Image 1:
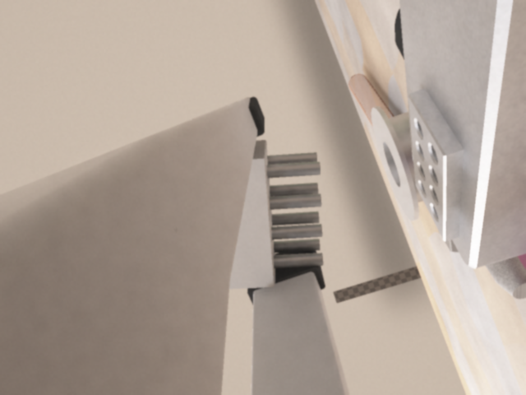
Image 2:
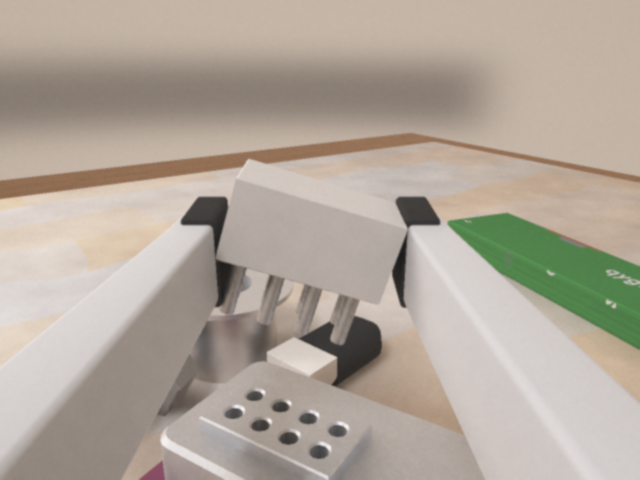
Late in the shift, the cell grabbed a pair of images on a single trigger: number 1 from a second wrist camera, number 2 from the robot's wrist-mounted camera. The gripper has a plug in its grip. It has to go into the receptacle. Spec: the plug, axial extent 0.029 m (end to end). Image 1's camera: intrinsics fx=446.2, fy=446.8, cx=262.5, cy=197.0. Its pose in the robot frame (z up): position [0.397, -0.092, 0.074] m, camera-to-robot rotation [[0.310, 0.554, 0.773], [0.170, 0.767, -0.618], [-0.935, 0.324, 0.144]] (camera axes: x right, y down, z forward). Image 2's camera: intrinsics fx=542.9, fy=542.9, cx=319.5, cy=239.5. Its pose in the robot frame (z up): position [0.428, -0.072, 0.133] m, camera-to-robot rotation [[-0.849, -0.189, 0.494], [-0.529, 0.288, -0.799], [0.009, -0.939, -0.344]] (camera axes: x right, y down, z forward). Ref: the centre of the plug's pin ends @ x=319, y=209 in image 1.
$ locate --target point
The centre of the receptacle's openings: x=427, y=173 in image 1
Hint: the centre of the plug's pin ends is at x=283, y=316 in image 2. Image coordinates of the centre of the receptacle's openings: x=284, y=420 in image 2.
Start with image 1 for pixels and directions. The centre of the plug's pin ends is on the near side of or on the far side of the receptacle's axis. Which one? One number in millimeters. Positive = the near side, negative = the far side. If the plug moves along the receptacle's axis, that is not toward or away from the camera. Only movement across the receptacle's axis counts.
0.2
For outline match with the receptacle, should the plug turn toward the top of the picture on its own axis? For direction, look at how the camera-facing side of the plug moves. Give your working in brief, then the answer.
Across its leading end, its midline runs from x=318, y=158 to x=321, y=255
Matched to the receptacle, that would run from x=321, y=175 to x=318, y=237
So it's rolled about 32° toward the top of the picture
=> no
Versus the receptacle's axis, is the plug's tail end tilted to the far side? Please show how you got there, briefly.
Leading end at x=319, y=209
10 mm back along its center line: x=279, y=211
If it were straight, that would be at x=282, y=221
The difference has a component of 0.5 px to the near side
At about 0.48 px/mm, that's 0.5 / 0.48 = 1.0 mm
Its tail end leans asin(1.0 / 10) = 6° that way, so its leading end points to the far side
=> no
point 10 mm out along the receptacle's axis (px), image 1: x=386, y=186
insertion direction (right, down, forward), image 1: [0.94, -0.32, -0.14]
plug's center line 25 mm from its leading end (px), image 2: x=317, y=210
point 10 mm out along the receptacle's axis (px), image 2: x=284, y=384
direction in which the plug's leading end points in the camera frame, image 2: [-0.29, 0.90, 0.33]
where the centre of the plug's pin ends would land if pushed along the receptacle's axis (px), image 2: x=285, y=420
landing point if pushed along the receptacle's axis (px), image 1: x=427, y=173
